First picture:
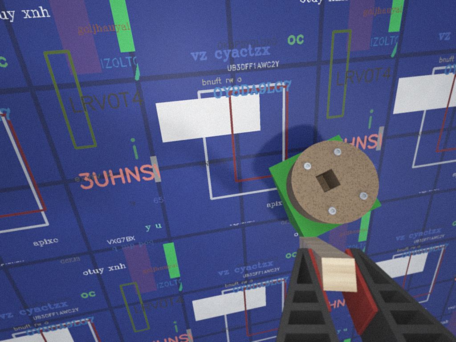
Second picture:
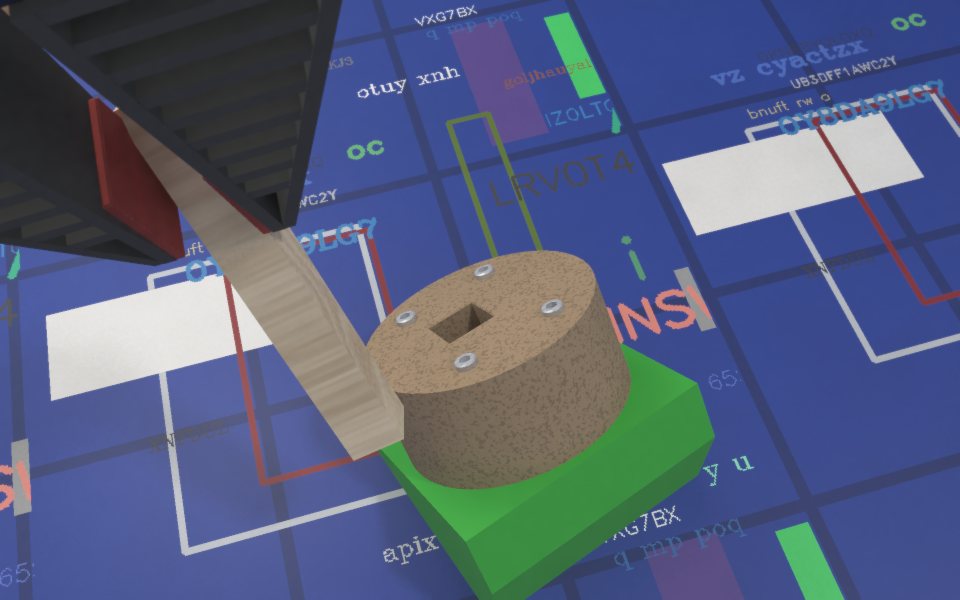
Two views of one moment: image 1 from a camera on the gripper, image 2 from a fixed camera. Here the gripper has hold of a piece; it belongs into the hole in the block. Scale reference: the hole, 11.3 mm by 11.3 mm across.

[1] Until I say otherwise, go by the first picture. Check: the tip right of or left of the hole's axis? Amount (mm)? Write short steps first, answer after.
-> Tip at (308,245), hole at (328,180)
Gap along the axis ≈ 4.3 mm
Pushed straight in, it lands at (306,244)
Its miss has a component of 25.7 px left
Scale that way ≈ 1.66 px/mm
Offset = 25.7 / 1.66 = 15.5 mm
Answer: 15.5 mm left

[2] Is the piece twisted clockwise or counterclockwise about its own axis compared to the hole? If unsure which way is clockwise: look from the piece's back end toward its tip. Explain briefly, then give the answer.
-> Across its tip, its midline runs from (307,236) to (308,254)
Matched to the hole, that would run from (304,237) to (312,253)
So it's rolled about 25° clockwise
Answer: clockwise

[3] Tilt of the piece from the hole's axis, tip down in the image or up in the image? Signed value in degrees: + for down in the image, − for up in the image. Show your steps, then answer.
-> Tip at (308,245)
50 mm back along its center line: (325,261)
If it were straight, that would be at (336,257)
The difference has a component of 4.7 px down in the image
At about 2.64 px/mm, that's 4.7 / 2.64 = 1.8 mm
Its back end leans asin(1.8 / 50) = 2° that way, so its tip points up in the image
Answer: -2

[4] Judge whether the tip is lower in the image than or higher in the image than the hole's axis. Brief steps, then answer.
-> Tip at (308,245), hole at (328,180)
Gap along the axis ≈ 4.3 mm
Pushed straight in, it lands at (306,244)
Its miss has a component of 64.4 px down in the image
Scale that way ≈ 1.64 px/mm
Offset = 64.4 / 1.64 = 39.3 mm
Answer: lower
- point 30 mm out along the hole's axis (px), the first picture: (345,171)
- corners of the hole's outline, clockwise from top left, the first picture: (315,176), (331,168), (340,184), (324,192)
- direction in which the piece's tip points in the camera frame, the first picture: [0.17, 0.16, 0.97]
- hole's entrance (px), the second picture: (460,321)
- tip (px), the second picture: (379,433)
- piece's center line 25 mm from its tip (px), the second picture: (308,326)
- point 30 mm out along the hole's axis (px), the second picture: (406,200)
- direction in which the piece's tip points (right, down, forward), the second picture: [0.43, 0.78, 0.45]
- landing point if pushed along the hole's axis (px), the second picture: (388,451)

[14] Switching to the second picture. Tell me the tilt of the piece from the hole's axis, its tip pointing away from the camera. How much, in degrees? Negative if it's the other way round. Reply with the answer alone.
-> 1
